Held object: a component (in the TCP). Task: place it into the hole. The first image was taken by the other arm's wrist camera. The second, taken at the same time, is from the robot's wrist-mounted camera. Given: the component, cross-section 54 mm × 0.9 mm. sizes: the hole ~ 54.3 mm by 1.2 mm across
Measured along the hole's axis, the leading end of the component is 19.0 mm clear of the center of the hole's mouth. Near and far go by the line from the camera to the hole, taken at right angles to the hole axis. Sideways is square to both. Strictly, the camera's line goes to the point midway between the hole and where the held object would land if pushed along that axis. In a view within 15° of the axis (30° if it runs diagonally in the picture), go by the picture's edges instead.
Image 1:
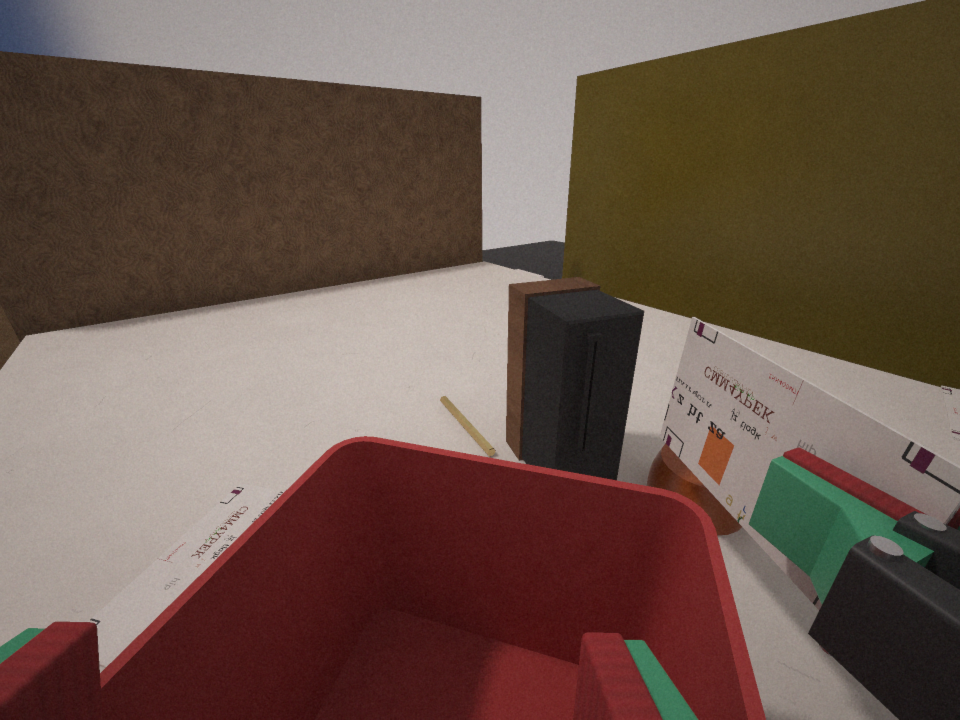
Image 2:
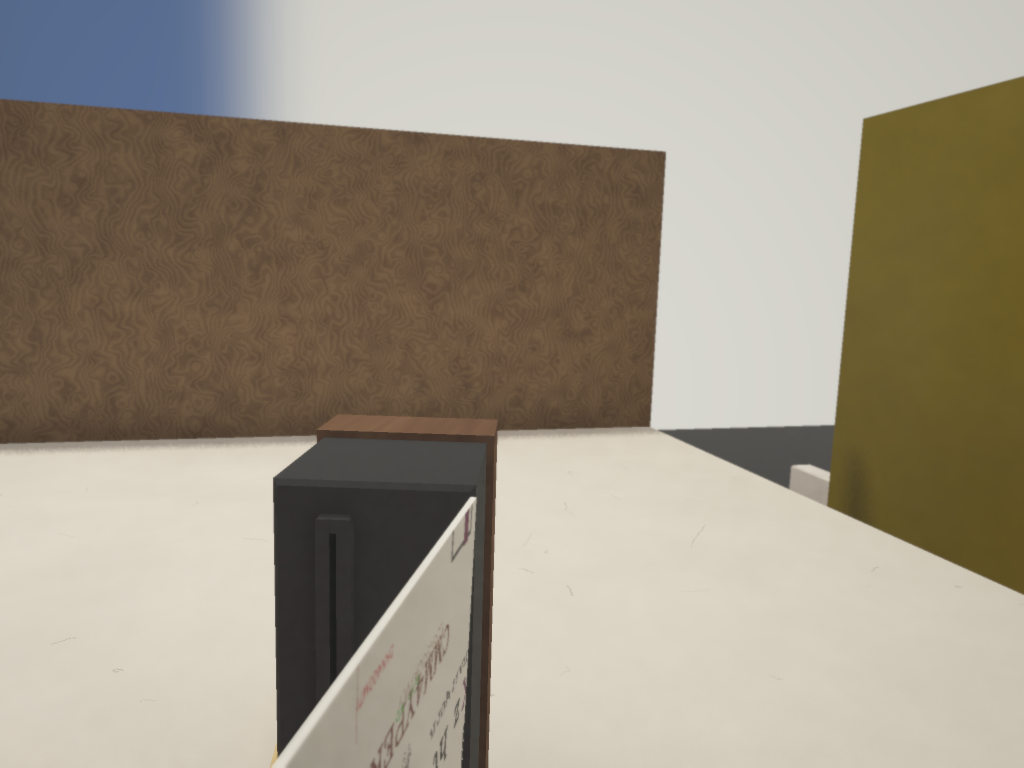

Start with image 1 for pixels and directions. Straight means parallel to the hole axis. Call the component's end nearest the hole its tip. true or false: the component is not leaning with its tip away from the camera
false

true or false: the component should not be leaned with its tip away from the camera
true

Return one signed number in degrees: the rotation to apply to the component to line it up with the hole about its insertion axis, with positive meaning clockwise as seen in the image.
-2

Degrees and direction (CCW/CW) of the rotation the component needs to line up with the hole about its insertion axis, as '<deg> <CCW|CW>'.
2 CCW

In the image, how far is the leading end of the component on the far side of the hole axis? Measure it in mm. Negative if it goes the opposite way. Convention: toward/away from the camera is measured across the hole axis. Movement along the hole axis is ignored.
11.4

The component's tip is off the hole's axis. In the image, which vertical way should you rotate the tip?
Down

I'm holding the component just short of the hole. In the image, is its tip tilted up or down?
Up
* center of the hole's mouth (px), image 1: [589, 399]
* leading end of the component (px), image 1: [675, 380]
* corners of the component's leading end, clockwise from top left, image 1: [690, 320], [693, 320], [661, 433], [659, 433]
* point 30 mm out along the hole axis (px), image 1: [633, 438]
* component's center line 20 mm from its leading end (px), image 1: [708, 408]
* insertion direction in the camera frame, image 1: [-0.33, -0.40, 0.86]
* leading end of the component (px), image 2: [465, 661]
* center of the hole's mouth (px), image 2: [333, 675]
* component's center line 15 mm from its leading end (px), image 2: [439, 718]
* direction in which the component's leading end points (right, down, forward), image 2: [0.18, -0.17, 0.97]
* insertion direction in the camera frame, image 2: [0.02, -0.14, 0.99]
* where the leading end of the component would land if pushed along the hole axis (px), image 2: [473, 608]
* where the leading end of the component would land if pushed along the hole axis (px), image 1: [643, 361]

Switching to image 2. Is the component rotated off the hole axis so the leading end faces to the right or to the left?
right

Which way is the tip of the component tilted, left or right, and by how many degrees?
Right, 8 degrees

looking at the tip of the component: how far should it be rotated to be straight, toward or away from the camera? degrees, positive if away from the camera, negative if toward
+4°

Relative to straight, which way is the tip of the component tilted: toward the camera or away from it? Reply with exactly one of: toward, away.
toward
